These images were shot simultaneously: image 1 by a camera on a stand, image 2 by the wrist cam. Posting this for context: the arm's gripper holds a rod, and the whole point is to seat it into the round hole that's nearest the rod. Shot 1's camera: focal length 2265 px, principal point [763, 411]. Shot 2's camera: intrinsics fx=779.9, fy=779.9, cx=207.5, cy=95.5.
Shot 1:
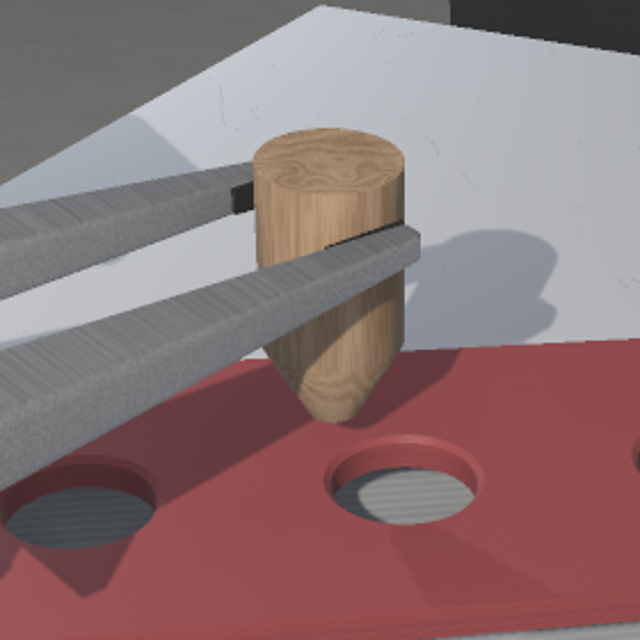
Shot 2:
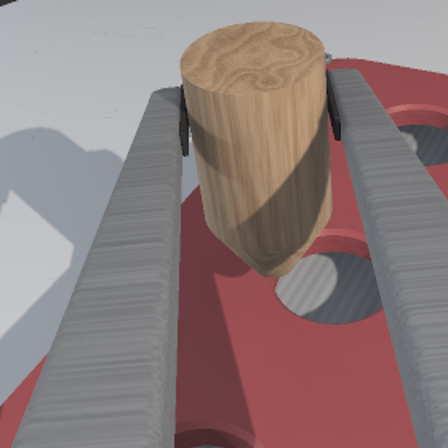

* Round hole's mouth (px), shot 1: [404, 478]
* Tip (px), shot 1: [333, 409]
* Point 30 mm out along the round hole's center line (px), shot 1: [404, 360]
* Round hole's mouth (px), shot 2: [332, 273]
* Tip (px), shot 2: [273, 262]
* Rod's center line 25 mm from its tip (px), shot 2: [265, 184]
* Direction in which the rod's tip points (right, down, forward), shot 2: [0.12, 0.84, 0.53]
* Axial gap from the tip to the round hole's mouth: 13.1 mm
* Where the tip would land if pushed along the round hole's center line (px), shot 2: [277, 298]
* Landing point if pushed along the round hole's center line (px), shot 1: [334, 459]
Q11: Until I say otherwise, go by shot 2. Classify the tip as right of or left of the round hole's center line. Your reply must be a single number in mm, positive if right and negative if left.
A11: -14.8
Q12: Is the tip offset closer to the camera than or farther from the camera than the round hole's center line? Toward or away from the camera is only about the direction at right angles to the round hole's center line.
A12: Closer
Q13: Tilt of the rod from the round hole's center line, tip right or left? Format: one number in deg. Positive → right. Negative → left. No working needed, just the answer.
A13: 0
